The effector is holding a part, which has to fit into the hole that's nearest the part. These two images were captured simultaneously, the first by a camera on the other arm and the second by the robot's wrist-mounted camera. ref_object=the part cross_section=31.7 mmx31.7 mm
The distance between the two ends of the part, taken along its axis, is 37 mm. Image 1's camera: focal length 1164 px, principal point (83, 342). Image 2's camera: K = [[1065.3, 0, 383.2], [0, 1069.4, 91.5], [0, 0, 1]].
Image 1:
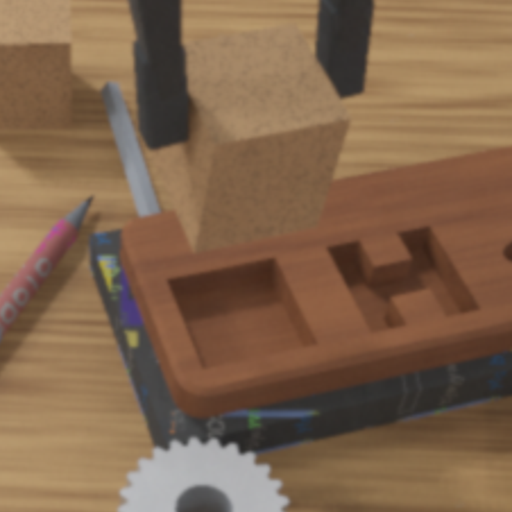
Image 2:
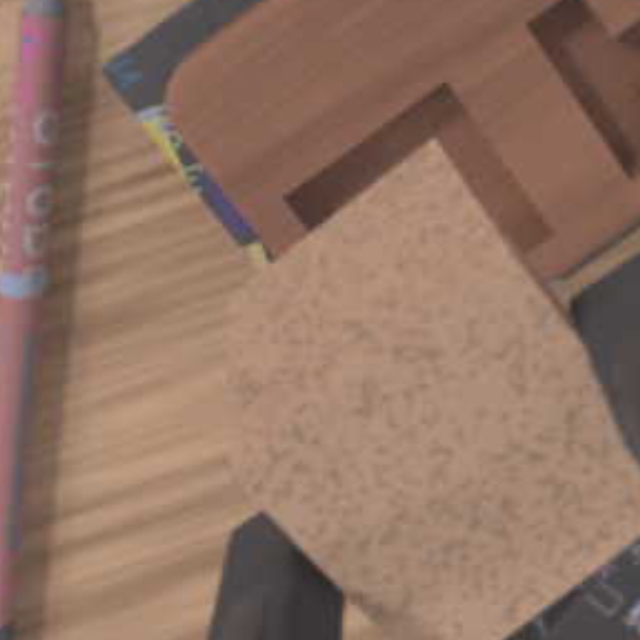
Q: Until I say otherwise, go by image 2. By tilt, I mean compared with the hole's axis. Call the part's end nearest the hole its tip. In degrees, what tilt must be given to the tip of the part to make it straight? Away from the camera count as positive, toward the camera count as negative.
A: +3.4°

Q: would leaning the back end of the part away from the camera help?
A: no

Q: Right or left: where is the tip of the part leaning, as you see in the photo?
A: left

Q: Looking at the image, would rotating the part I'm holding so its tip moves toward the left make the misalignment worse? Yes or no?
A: Yes

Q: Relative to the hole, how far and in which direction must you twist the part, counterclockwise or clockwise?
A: Twist it 1.8° clockwise.

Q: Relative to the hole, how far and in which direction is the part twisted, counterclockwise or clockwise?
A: It's twisted 1.8° counterclockwise.

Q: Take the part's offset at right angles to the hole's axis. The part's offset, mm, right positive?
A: -6.2 mm

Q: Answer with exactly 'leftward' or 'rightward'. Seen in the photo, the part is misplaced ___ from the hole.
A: leftward

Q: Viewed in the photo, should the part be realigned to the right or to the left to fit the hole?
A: Right

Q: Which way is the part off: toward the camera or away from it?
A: Toward the camera, 4.0 mm.

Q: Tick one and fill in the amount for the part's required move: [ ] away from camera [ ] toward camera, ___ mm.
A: Away from camera, 4.0 mm
